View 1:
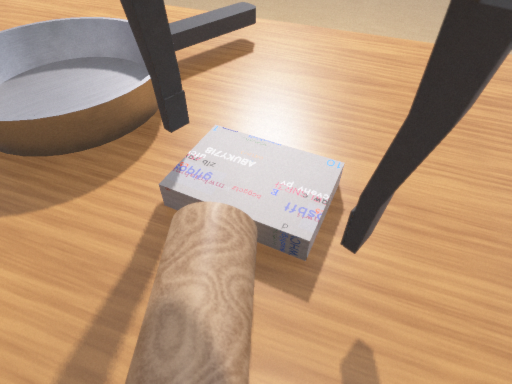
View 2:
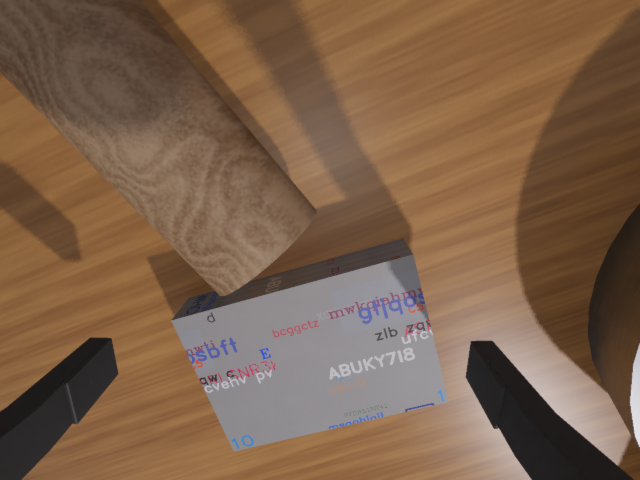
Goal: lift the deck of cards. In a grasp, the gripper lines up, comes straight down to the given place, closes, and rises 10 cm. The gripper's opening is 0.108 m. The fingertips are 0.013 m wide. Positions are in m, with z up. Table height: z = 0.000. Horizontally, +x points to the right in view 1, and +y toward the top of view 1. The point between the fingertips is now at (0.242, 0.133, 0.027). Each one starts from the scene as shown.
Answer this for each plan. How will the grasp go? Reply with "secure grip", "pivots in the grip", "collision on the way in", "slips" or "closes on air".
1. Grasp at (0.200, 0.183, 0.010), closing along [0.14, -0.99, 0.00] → collision on the way in
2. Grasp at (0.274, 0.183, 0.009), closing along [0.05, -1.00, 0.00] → collision on the way in
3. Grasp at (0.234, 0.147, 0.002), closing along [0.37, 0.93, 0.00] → collision on the way in
